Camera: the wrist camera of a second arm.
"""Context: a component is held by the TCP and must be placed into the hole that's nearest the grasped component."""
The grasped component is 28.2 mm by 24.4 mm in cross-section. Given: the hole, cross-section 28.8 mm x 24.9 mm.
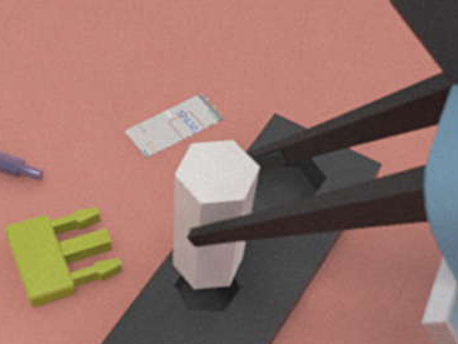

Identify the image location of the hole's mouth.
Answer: [207, 283]

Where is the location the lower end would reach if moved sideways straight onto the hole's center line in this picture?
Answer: [210, 257]

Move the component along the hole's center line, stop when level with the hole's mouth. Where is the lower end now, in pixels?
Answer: [204, 287]

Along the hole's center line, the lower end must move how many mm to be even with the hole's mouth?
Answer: 20 mm

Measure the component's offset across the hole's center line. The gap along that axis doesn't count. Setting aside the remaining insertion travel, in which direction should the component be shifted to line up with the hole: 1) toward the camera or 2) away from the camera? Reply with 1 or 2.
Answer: 2

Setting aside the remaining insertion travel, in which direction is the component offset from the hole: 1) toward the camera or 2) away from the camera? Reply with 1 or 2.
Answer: 1

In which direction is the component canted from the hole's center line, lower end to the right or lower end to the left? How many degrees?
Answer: 1° right

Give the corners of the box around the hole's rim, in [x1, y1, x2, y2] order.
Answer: [176, 259, 238, 309]

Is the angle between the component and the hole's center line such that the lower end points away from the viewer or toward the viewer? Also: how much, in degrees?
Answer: 1° away

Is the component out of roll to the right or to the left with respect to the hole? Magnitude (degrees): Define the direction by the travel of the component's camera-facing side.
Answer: 9° right

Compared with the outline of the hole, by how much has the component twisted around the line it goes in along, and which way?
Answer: Anticlockwise, 9°.

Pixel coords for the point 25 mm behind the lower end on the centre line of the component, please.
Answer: [211, 223]

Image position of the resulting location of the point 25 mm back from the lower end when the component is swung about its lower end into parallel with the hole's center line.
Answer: [212, 222]

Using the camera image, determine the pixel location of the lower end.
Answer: [207, 261]

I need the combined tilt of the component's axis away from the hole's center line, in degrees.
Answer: 1
